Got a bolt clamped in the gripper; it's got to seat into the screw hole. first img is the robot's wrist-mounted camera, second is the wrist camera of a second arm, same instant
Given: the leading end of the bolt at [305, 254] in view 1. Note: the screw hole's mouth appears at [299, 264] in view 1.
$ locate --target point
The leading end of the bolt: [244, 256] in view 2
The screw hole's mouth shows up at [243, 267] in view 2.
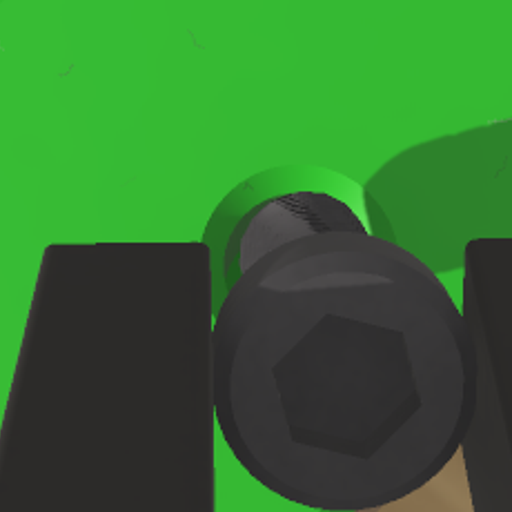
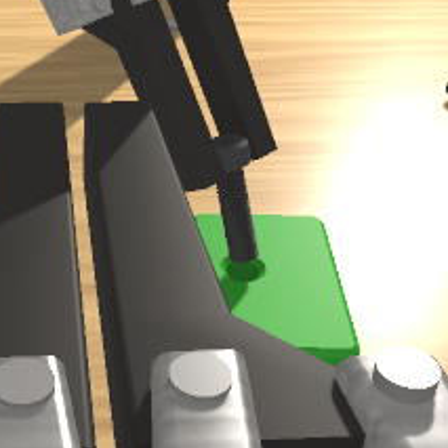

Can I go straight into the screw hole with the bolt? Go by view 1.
Not yet. Tilt the bolt's top 17° up in the image, pivoting on its lower end. Then push it straight in.
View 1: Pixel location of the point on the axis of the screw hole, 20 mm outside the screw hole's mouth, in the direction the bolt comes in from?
[311, 221]
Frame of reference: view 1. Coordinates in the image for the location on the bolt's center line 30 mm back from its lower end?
[342, 372]
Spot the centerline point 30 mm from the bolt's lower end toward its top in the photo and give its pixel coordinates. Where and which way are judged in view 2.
[224, 152]
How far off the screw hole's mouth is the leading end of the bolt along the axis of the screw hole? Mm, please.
3.8 mm
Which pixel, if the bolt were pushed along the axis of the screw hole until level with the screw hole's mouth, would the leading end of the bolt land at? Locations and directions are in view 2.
[243, 267]
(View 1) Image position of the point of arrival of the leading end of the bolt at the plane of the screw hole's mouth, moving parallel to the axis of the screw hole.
[303, 262]
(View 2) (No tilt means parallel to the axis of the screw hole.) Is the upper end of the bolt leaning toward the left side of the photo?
Yes
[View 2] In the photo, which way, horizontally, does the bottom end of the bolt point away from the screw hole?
Right
